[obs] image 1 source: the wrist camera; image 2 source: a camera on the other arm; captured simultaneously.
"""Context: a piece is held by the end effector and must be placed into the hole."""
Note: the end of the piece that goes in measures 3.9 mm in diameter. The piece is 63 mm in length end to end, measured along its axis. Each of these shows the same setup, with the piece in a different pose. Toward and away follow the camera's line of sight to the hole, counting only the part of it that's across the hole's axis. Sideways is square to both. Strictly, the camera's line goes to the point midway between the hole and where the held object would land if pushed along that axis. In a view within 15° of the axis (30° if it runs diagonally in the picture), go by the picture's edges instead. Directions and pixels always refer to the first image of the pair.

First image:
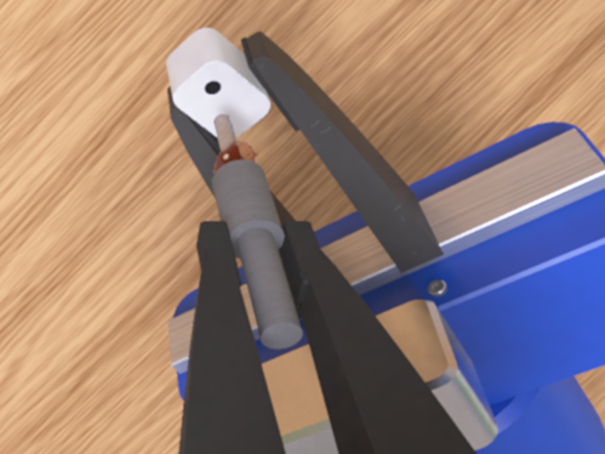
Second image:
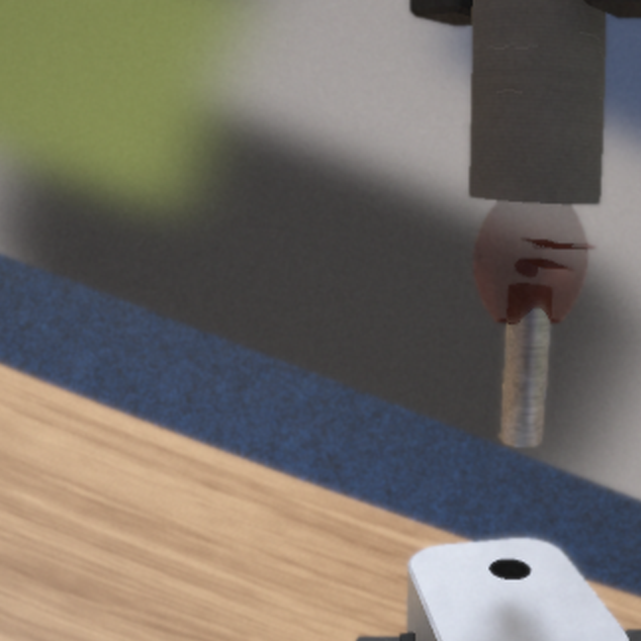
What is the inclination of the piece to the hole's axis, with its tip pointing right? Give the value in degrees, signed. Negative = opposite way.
0
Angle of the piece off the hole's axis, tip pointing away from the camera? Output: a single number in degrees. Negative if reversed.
0
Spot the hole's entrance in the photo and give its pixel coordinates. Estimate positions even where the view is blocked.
x=212, y=87
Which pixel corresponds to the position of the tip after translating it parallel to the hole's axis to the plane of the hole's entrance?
x=212, y=87

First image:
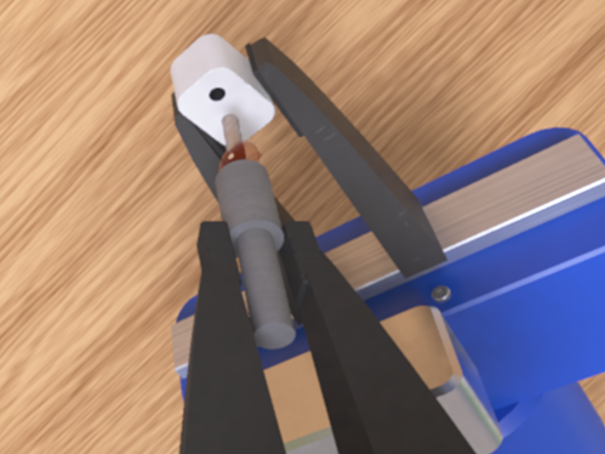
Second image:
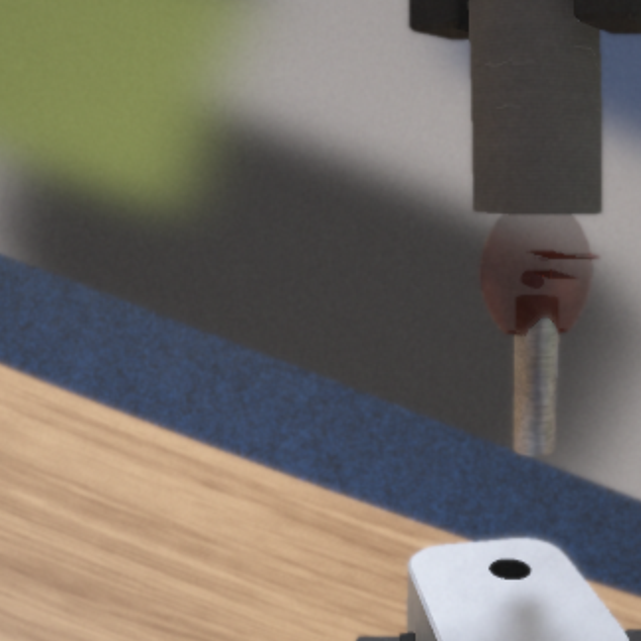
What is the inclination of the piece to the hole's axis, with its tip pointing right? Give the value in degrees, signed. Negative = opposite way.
3
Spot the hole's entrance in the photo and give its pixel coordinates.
x=217, y=94
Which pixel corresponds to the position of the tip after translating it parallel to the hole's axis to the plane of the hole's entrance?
x=220, y=90

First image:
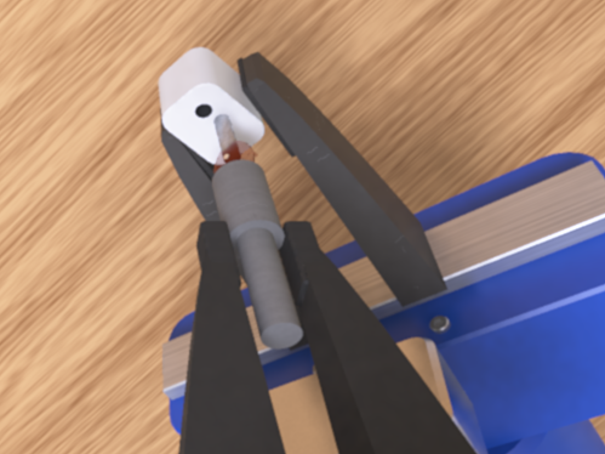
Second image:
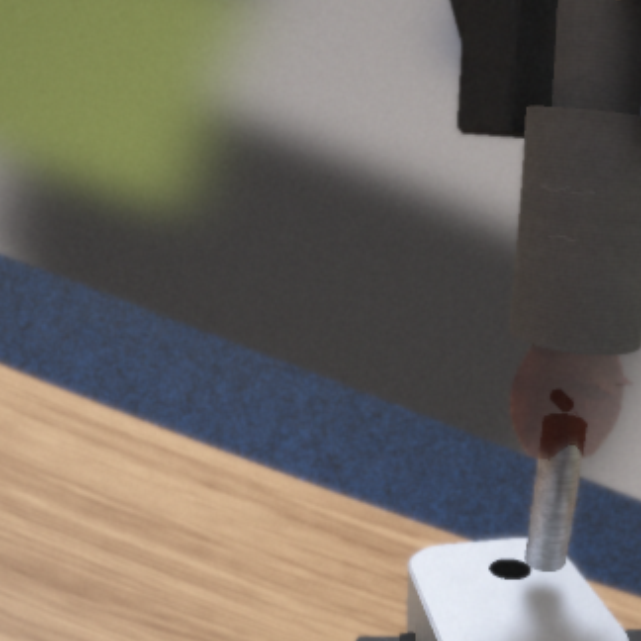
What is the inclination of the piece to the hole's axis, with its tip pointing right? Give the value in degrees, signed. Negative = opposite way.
-2
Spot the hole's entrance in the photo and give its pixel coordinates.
x=203, y=110
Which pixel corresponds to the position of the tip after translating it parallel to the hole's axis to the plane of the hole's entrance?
x=220, y=113

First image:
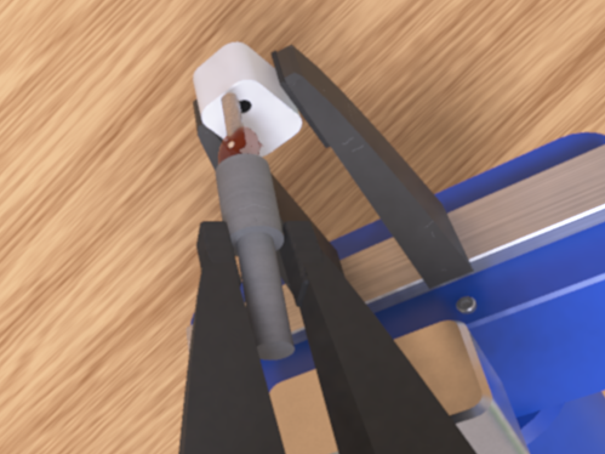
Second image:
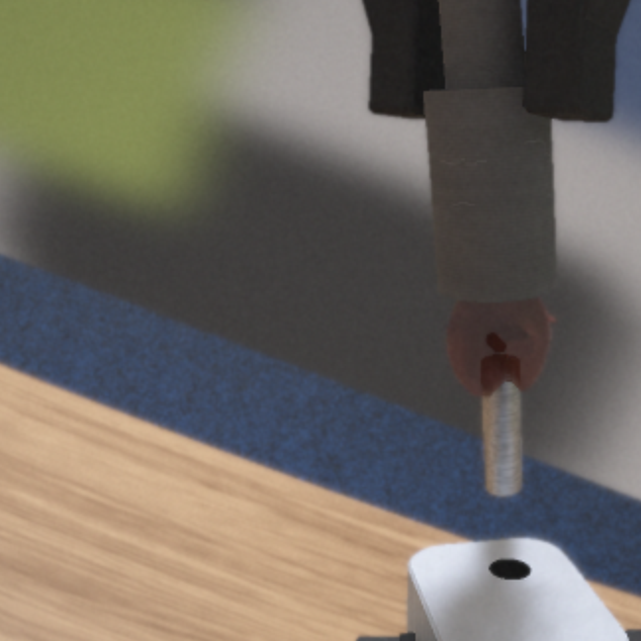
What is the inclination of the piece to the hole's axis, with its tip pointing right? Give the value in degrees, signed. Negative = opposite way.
4
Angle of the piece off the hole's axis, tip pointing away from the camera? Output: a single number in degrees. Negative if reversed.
-7
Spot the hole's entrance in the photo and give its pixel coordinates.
x=242, y=106
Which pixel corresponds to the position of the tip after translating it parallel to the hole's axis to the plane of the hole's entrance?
x=225, y=85

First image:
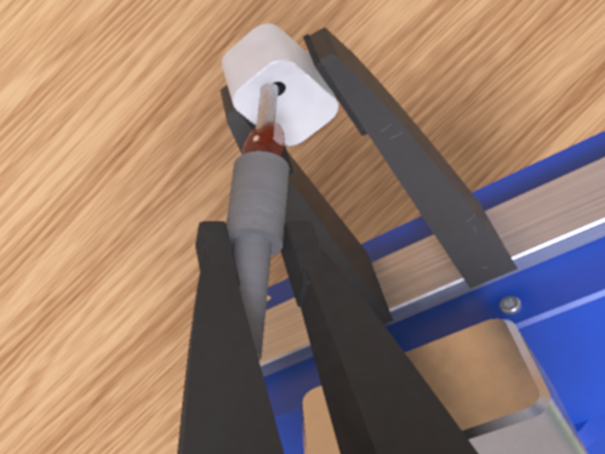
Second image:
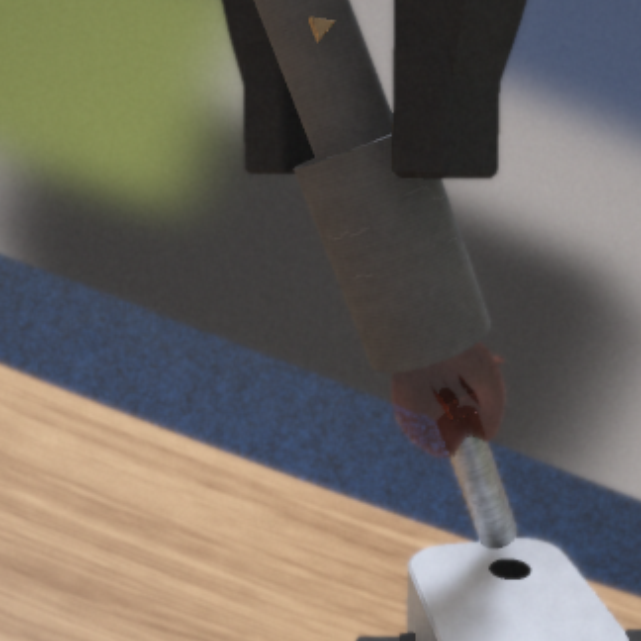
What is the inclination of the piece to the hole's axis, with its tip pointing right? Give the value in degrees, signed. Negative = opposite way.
19
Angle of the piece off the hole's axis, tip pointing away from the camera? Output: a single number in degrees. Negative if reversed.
-9
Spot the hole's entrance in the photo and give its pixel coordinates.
x=276, y=89
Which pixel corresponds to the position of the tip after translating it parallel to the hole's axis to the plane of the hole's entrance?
x=267, y=83
